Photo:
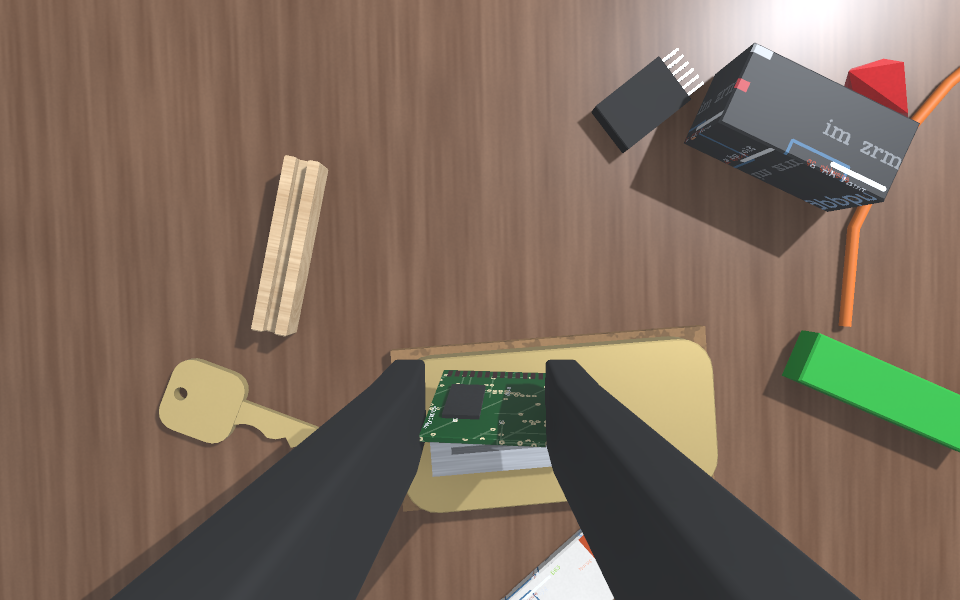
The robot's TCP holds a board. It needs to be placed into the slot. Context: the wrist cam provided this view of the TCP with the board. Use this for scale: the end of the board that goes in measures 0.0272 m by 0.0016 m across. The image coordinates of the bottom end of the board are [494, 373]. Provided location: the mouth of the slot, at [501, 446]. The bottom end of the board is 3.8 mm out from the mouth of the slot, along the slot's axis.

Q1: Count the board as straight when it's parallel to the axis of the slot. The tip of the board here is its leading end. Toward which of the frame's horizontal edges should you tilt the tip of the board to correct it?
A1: Toward the bottom edge

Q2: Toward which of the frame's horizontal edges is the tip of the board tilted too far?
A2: Toward the top edge

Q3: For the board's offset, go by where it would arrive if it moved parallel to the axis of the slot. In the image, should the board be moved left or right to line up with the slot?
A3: Right

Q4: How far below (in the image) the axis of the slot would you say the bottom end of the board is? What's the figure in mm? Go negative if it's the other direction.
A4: -21.0

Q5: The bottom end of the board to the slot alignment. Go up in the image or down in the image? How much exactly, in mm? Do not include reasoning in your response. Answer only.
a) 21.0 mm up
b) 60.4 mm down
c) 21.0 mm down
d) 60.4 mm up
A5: c

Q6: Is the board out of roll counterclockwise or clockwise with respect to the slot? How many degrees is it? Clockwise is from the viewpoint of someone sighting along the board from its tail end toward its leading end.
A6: Clockwise, 4 deg

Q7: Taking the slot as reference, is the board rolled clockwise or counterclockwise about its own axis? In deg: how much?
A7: Clockwise, 4 deg

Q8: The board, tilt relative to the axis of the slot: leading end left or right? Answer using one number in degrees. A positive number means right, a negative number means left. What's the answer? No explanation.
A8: 8

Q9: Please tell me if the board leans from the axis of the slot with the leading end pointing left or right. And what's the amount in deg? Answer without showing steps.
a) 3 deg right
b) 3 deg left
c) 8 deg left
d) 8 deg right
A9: d

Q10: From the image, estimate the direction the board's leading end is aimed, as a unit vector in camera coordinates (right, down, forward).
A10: [0.10, -0.31, 0.95]

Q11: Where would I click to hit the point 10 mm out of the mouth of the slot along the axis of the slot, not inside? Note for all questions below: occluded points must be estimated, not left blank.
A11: [504, 458]

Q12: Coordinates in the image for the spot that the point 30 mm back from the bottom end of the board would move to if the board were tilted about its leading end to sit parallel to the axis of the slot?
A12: [502, 398]
